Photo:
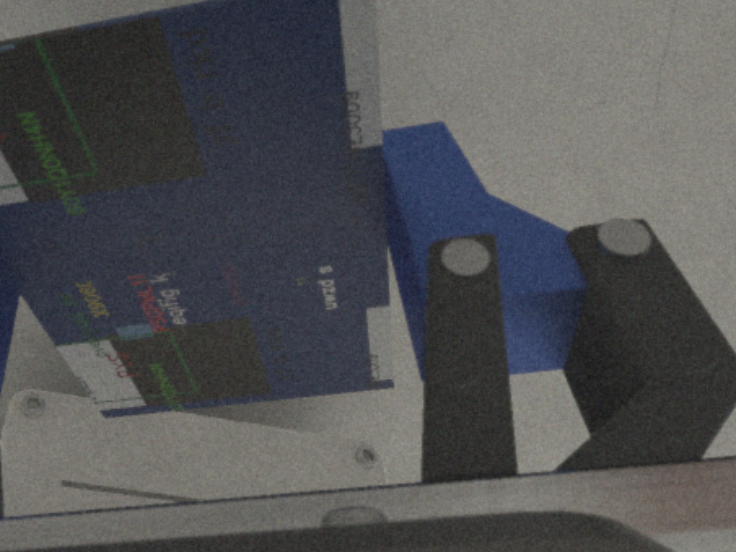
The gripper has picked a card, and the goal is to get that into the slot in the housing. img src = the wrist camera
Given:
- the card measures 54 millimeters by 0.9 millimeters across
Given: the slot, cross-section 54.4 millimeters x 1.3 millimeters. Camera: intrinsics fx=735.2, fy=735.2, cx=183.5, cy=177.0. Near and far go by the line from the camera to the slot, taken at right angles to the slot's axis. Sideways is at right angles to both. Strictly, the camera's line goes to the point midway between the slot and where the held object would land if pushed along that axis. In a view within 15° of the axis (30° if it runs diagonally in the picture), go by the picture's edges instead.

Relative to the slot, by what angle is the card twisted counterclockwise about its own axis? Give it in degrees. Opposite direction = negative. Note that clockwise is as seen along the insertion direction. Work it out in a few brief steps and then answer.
Across its leading end, its midline runs from (112, 415) to (385, 387)
Matched to the slot, that would run from (112, 416) to (385, 386)
So it's rolled about 0°
=> 0
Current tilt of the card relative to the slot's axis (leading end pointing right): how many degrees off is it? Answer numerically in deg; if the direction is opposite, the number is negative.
21
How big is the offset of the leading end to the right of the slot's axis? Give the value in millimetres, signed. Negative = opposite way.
0.7
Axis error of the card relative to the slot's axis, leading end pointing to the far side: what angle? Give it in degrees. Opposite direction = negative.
21
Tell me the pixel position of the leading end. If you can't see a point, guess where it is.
(244, 401)
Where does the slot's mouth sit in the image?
(183, 499)
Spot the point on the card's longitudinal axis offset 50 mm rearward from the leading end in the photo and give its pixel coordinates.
(184, 236)
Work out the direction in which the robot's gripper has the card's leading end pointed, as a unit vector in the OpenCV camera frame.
[0.22, 0.67, 0.71]
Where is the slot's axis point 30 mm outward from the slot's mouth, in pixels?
(225, 427)
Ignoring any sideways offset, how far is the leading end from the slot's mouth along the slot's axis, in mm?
41.1 mm
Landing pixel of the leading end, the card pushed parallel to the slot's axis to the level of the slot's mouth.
(183, 505)
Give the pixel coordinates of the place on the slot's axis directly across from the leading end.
(244, 395)
